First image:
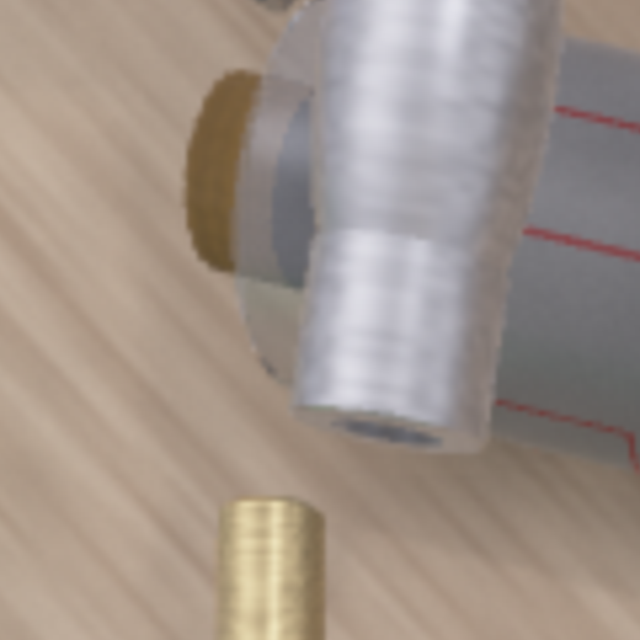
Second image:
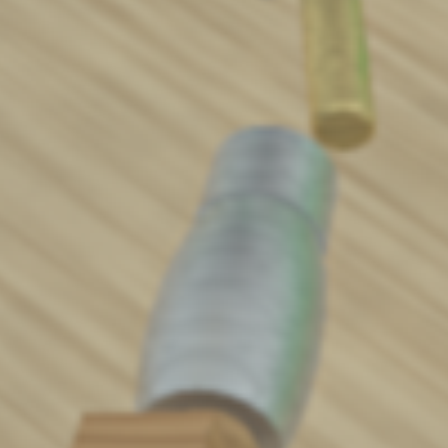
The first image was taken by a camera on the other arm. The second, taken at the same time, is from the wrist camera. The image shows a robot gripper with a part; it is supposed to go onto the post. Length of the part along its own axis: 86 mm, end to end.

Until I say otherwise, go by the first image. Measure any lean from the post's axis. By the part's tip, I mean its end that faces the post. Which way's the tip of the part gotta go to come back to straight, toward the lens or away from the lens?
Toward

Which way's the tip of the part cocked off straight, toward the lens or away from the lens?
Away

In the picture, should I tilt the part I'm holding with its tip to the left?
No

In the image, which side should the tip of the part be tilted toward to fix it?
Right

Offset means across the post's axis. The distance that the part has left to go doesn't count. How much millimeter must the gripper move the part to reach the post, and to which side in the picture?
8.2 mm to the left

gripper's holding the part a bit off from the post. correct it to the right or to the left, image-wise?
to the left

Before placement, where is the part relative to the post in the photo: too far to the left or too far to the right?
It's too far to the right.
